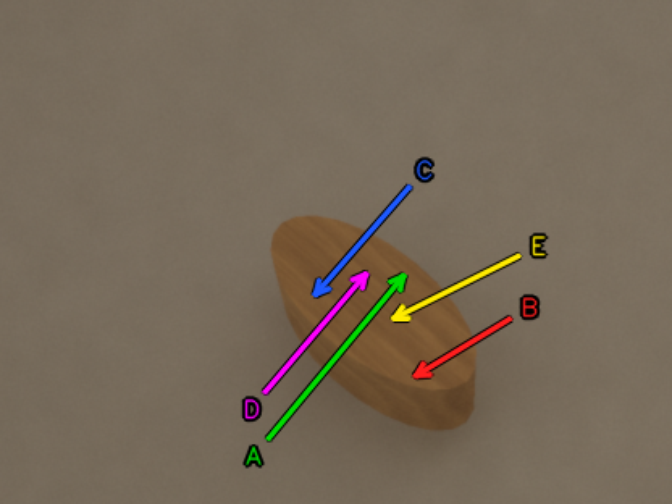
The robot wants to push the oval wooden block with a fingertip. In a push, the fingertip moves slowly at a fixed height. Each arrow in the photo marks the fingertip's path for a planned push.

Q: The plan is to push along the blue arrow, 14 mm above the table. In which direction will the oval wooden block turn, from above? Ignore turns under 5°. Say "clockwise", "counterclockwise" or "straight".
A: counterclockwise
